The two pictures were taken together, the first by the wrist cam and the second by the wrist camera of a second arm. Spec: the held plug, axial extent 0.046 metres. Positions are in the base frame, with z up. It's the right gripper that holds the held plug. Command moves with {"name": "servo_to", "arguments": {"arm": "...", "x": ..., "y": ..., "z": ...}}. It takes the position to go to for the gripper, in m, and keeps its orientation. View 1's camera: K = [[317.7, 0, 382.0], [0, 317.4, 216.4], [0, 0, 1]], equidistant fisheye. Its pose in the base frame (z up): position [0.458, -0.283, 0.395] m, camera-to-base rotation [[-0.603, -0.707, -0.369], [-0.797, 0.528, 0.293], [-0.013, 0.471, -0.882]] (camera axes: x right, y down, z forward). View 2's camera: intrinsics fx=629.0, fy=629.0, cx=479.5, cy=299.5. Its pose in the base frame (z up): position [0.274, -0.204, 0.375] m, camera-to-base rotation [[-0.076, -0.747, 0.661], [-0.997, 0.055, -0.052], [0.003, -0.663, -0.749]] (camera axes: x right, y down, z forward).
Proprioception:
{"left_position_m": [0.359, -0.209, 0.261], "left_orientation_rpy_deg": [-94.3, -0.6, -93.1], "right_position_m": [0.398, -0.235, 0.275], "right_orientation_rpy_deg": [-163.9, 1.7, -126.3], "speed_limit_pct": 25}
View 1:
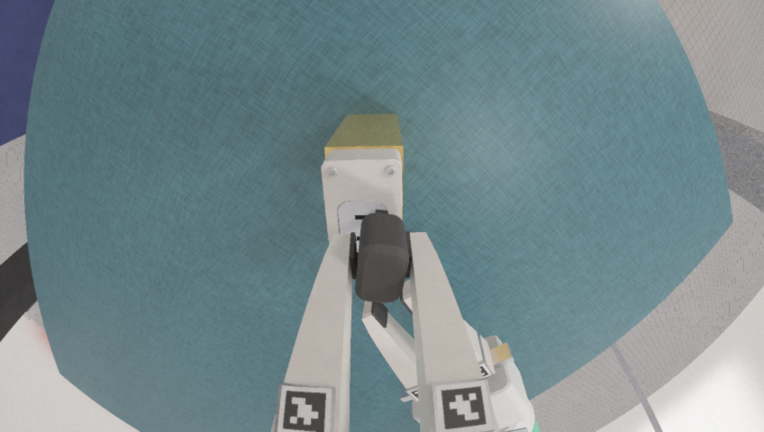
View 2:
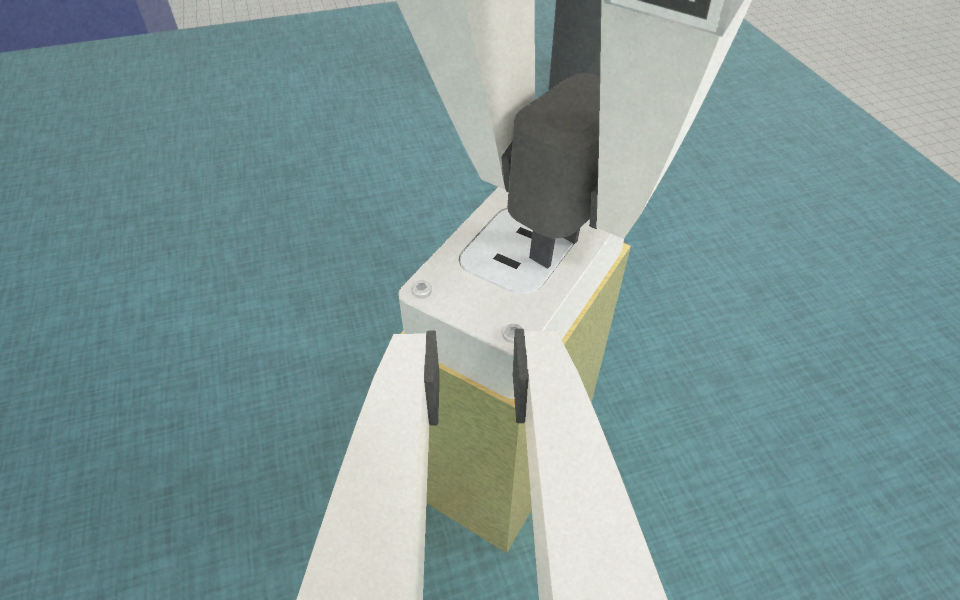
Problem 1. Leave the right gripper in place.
{"name": "servo_to", "arguments": {"arm": "right", "x": 0.398, "y": -0.235, "z": 0.275}}
